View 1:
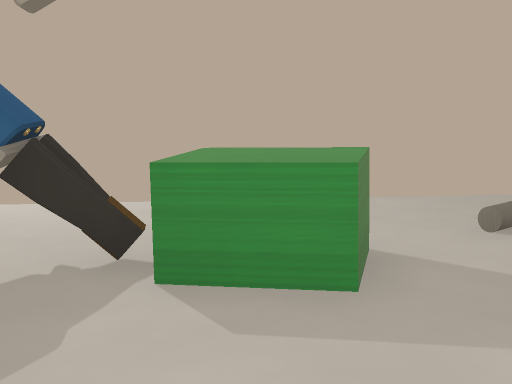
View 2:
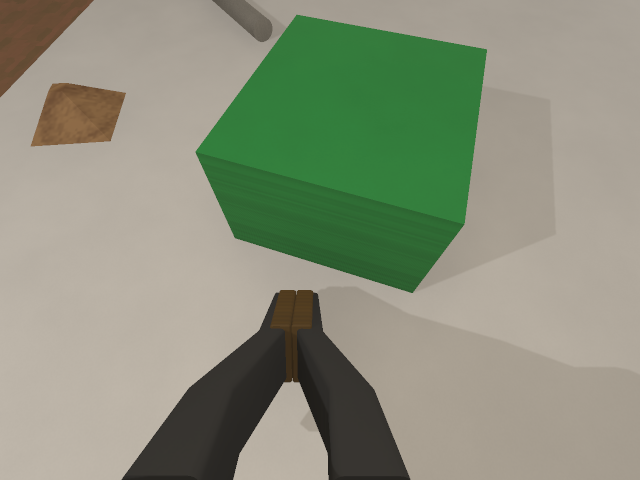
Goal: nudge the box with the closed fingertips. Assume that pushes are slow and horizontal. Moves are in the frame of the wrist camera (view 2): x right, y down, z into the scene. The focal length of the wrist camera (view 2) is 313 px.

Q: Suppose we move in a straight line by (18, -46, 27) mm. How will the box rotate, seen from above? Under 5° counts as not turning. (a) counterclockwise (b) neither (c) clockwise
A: b
